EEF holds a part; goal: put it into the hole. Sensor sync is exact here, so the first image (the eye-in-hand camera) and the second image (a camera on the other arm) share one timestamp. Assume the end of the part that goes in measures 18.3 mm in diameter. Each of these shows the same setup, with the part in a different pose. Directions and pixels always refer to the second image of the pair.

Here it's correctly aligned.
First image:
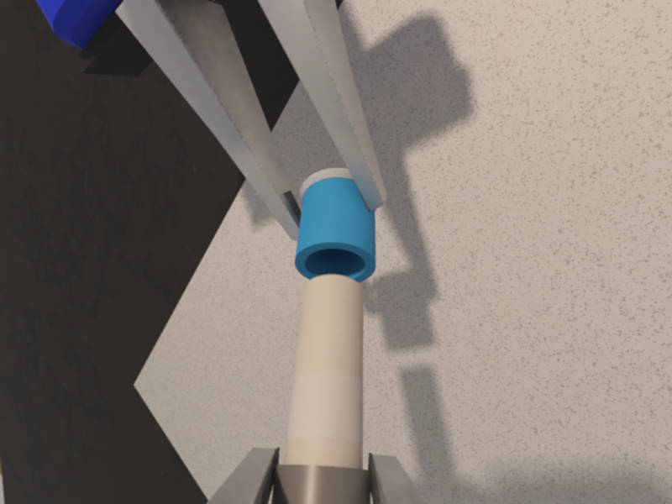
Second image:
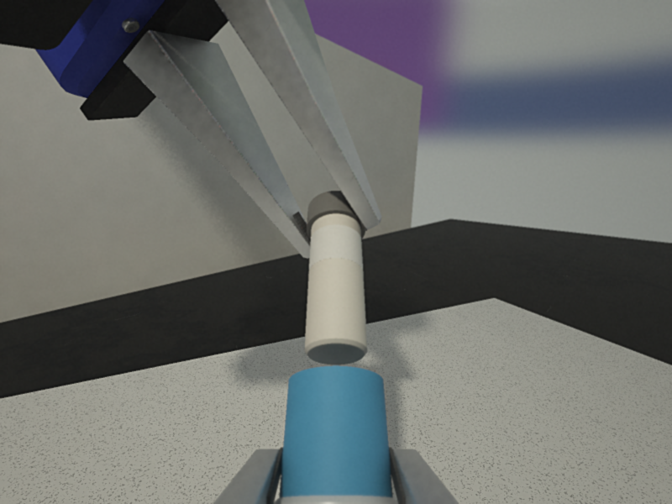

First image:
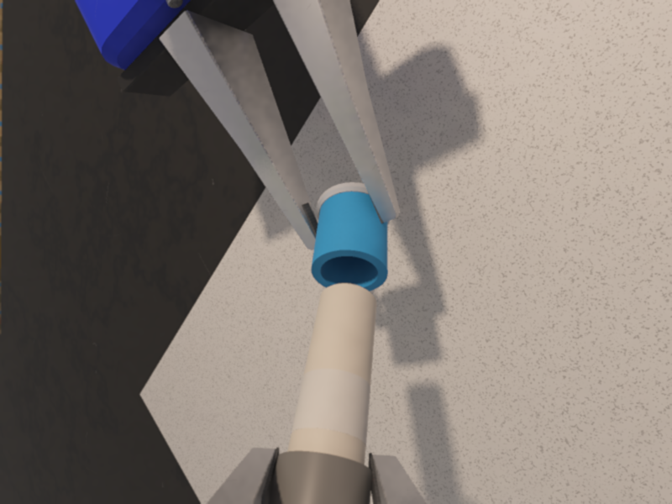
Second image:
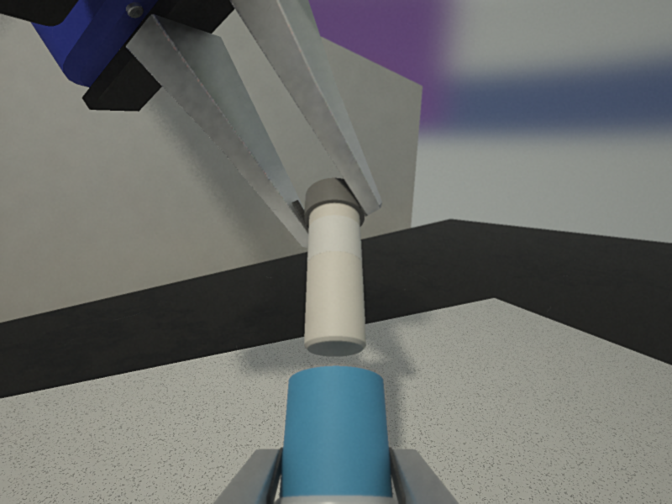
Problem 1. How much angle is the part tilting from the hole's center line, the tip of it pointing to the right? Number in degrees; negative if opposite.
0
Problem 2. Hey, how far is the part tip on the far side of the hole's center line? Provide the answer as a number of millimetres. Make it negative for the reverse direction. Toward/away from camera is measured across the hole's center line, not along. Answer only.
0.4
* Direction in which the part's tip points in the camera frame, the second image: [0.01, 0.85, -0.52]
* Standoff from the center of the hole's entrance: 9.8 mm

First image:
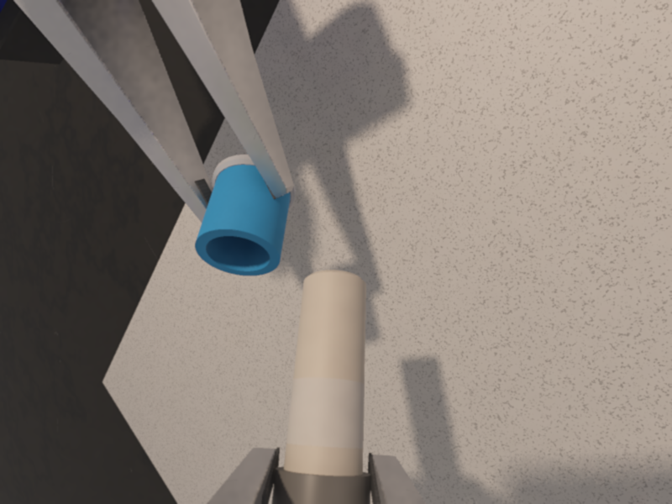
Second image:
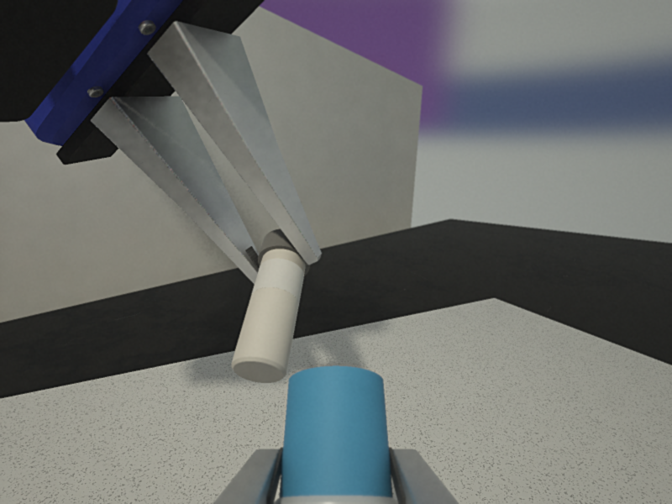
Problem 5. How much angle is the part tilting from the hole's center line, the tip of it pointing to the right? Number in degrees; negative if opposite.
-5
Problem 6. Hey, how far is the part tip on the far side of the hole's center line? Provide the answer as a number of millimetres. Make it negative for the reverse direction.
19.9
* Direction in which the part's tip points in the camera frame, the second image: [-0.08, 0.73, -0.68]
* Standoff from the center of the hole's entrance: 8.6 mm
